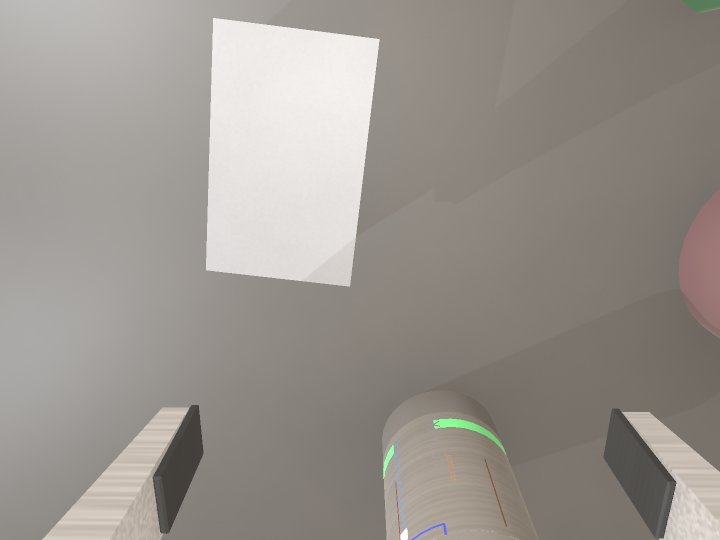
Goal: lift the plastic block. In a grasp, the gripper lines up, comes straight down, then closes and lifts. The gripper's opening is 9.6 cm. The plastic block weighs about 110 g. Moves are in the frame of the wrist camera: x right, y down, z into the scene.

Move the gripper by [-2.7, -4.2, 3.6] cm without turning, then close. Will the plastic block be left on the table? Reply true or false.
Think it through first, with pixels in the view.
Open fingertips: [147, 254] and [463, 257]
Their height above the table: 3.1 cm
Way in: clear.
The fingers overlap it by 1.8 cm from their tips.
Width at the pads: 3.8 cm
Once gripped, the pads press on it head-on.
Weight: about 110 g
Center of mass: [297, 151], 3.0 cm horizontally from the middle of where it's gripped
The pads can hold that.
Answer: false

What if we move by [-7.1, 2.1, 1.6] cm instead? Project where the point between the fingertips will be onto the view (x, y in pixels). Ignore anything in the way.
[131, 493]

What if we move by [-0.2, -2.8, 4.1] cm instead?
[386, 302]

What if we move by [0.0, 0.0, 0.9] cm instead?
[400, 420]
